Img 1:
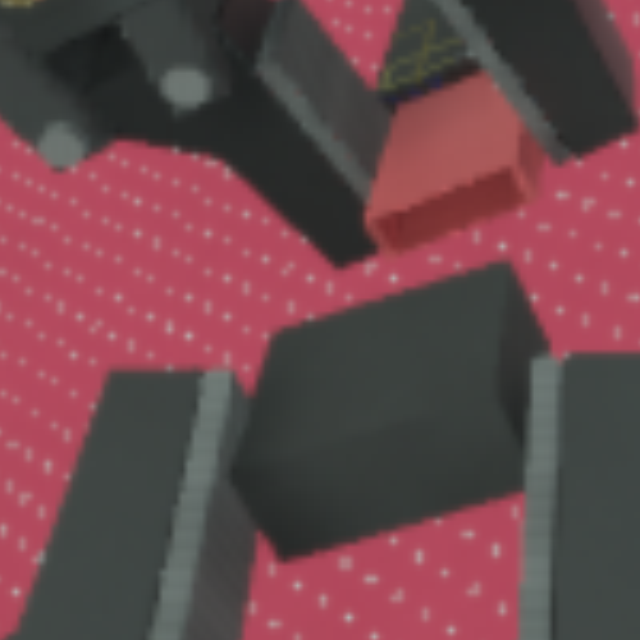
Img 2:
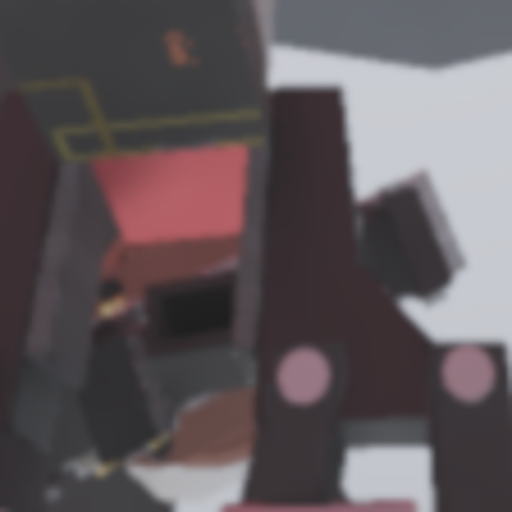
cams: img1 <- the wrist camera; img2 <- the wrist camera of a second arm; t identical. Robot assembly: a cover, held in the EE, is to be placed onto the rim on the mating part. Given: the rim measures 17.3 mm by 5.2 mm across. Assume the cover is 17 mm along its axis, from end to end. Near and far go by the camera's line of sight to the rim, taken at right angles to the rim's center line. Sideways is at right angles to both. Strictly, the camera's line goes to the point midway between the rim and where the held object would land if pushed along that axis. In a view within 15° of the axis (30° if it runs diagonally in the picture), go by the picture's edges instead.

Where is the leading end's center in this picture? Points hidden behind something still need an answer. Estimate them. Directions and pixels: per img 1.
(413, 335)
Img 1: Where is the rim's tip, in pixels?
(451, 211)
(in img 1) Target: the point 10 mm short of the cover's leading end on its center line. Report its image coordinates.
(397, 414)
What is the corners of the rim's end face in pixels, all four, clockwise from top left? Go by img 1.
(363, 222), (516, 160), (538, 200), (387, 260)
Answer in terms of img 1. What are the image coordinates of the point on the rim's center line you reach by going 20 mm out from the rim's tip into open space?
(425, 335)
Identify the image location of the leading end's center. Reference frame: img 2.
(225, 306)
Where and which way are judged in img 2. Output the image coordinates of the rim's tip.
(200, 216)
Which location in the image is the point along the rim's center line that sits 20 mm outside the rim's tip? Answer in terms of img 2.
(223, 285)
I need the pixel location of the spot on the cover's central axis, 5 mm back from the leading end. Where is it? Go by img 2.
(230, 320)
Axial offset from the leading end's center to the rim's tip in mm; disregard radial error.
22.2 mm
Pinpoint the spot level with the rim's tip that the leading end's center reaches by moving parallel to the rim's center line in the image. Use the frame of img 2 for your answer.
(200, 231)
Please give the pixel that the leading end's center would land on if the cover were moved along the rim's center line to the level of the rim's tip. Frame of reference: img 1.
(443, 196)
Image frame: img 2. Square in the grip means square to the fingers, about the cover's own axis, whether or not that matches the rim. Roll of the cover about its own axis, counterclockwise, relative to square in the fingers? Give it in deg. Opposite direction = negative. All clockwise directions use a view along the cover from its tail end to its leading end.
17
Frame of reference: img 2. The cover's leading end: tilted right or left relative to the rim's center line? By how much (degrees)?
1 degree left
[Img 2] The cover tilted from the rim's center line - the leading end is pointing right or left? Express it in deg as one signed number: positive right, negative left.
-1
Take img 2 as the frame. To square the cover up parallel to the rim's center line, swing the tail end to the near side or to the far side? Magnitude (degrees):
1 degree to the near side
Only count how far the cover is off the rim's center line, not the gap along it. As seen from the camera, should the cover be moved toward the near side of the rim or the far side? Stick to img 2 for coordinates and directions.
far
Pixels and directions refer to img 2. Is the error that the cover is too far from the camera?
No
